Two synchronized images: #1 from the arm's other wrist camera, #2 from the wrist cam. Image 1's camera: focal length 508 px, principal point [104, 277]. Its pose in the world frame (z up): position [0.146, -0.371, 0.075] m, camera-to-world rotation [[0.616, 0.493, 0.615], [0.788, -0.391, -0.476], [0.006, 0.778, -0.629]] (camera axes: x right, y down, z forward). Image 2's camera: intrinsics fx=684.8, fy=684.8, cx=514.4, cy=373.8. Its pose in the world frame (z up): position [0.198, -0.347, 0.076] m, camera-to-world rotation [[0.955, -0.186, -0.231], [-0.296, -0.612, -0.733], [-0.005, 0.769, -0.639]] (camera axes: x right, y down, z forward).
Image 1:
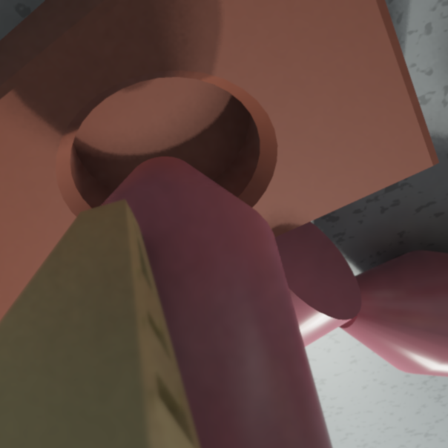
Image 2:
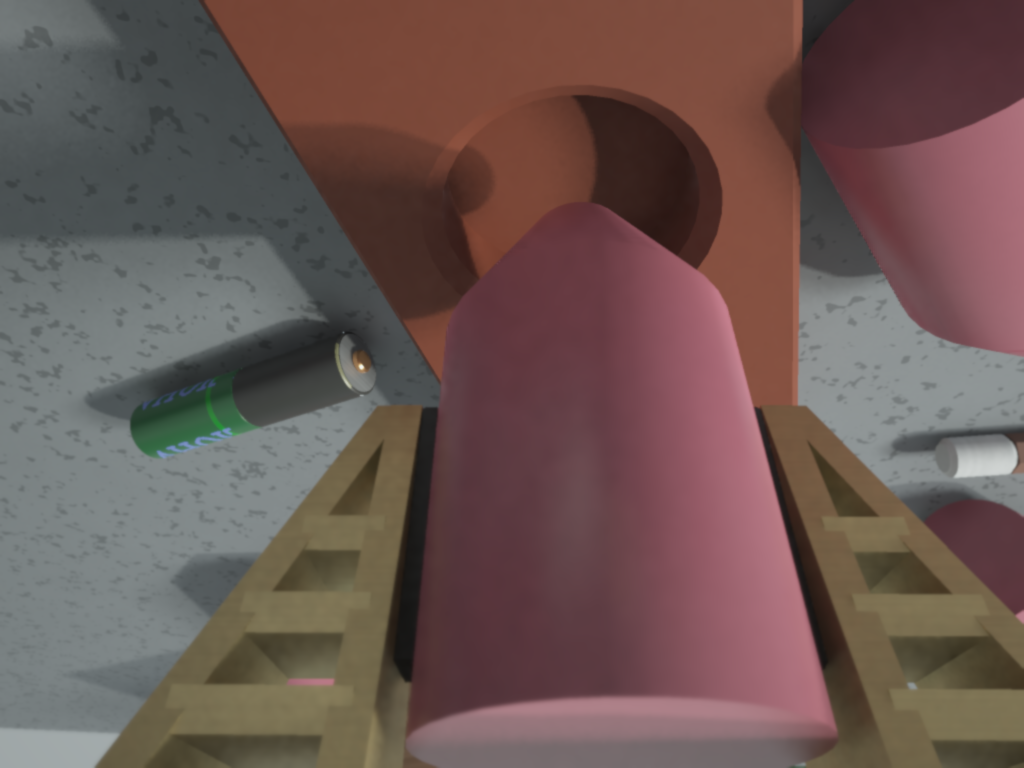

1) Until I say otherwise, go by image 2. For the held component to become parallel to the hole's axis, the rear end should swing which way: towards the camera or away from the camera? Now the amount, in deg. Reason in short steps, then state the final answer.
If it were straight, the held component would be seen about 39° from end-on
It's seen about 40° from end-on
Its rear end leans 40 - 39 = 1° away from the camera, so its tip points towards the camera
Answer: 1° towards
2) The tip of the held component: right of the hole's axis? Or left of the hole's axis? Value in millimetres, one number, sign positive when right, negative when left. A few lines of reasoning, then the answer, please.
Tip at [577, 240], hole at [570, 227]
Gap along the axis ≈ 1.2 mm
Pushed straight in, it lands at [577, 233]
Its miss has a component of 6.6 px right
Scale that way ≈ 9.34 px/mm
Offset = 6.6 / 9.34 = 0.7 mm
Answer: 0.7
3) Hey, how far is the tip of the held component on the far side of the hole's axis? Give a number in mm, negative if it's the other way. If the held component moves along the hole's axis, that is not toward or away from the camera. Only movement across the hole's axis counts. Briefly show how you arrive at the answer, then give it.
Image 2: tip at [577, 240], hole at [570, 227]
Image 1: tip at [162, 184], hole at [164, 173]
Let g be the gap along the axis, d the offset away from image 2's camera, and s the offset to the right in image 2
s ≈ 0.7 mm
In image 2 it looks 1.4 mm out along the axis: 0.62 g + 0.78 d - 0.01 s = 1.4
In image 1 it looks -0.6 mm across the axis (right is positive): -0.95 d + 0.3 s = -0.6
Solving: g = 1.2 mm, d = 0.9 mm
Answer: 0.9
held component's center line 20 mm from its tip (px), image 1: [172, 293]
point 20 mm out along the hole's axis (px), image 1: [178, 280]
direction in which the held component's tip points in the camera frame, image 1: [0.01, -0.78, 0.63]
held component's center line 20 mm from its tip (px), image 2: [588, 388]
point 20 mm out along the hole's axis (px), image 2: [580, 370]
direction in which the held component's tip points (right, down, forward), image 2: [0.01, -0.78, 0.63]
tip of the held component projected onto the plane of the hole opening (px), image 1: [161, 179]
